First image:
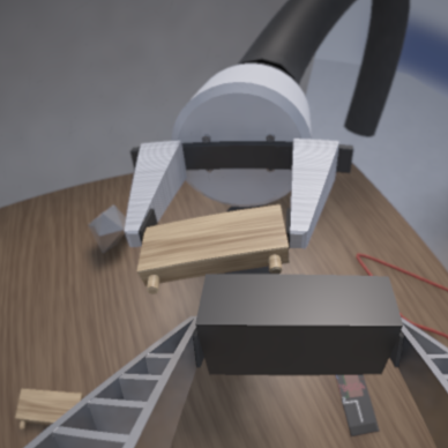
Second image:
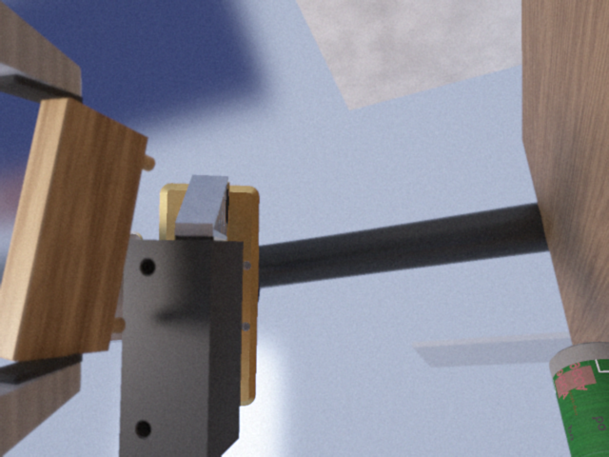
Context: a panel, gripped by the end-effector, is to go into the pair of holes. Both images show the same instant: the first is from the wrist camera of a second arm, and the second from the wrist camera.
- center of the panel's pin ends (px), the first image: x=212, y=281
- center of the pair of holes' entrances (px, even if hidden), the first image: x=296, y=291
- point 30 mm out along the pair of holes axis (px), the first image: x=293, y=237
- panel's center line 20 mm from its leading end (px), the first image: x=212, y=241
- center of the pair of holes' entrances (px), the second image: x=145, y=347
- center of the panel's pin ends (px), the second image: x=136, y=243
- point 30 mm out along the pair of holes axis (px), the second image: x=55, y=379
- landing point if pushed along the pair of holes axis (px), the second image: x=142, y=243
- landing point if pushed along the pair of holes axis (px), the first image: x=211, y=287
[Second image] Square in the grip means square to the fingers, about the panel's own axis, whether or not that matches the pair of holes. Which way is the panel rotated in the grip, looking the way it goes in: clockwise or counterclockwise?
clockwise
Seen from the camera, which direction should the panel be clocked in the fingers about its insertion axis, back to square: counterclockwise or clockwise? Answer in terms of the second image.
counterclockwise
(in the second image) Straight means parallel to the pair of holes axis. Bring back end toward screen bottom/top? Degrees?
Toward screen bottom, 8°
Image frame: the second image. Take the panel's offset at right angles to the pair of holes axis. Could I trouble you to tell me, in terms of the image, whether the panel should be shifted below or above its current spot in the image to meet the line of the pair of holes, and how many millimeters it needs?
Below, 28 mm
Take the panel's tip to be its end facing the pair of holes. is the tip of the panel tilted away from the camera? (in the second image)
no
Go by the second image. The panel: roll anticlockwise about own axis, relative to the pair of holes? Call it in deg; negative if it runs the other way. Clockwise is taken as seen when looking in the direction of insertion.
-5
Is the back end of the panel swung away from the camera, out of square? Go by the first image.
No
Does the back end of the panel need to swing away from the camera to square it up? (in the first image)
Yes
